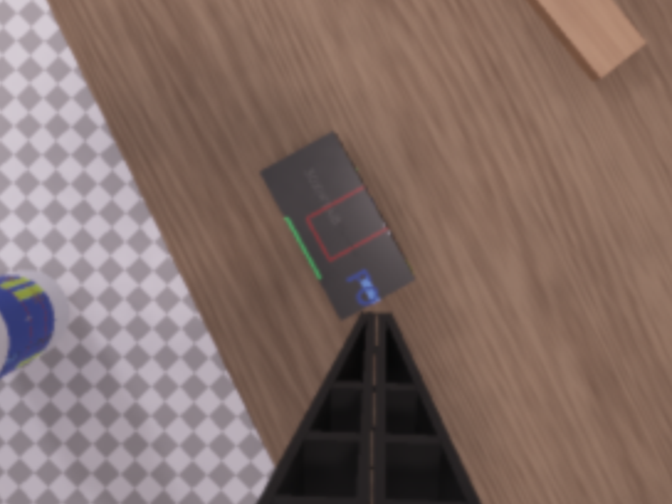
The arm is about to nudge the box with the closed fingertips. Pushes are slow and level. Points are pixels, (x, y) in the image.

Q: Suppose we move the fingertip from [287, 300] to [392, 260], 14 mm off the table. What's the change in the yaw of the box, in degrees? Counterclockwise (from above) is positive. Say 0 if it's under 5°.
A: 43
